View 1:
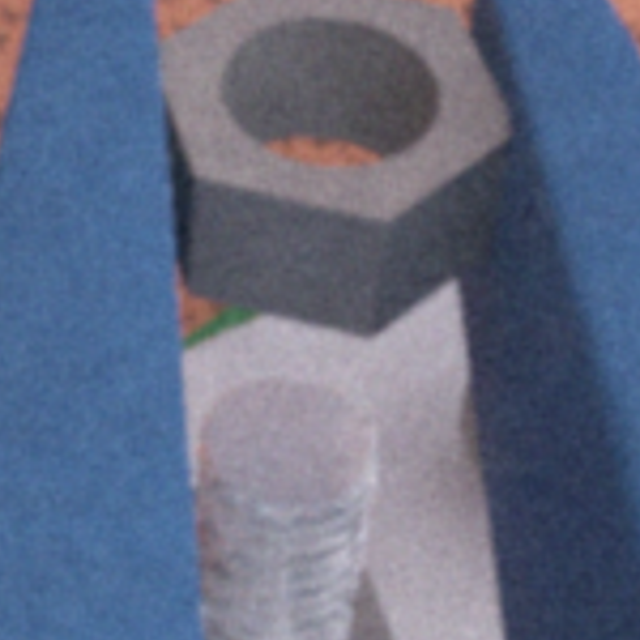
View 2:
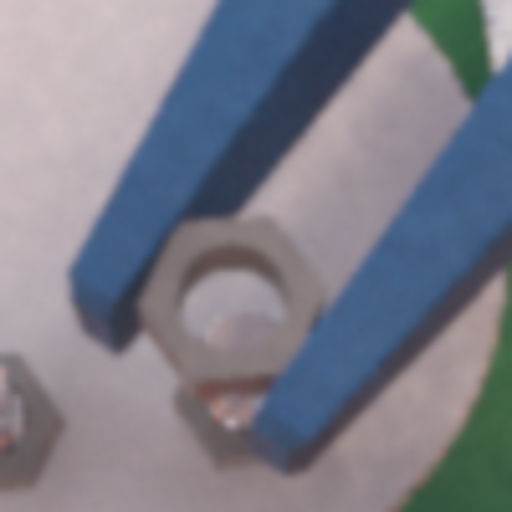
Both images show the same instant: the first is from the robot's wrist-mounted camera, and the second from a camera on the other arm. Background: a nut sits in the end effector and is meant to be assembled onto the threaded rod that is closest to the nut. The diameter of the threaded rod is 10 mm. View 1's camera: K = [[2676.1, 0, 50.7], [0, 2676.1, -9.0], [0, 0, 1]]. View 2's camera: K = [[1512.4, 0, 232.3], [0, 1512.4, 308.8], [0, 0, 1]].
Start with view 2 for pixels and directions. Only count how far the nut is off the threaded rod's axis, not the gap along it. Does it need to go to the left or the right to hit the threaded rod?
right

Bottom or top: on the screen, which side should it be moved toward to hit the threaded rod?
top
